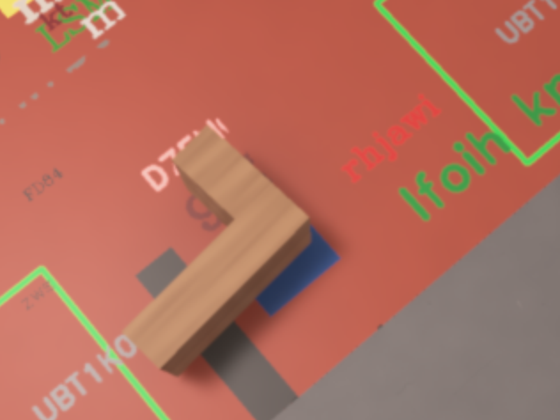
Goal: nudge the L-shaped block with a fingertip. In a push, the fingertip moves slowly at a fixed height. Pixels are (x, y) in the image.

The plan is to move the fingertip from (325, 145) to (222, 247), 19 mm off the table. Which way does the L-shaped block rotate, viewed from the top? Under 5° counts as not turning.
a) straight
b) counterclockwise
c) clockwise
a
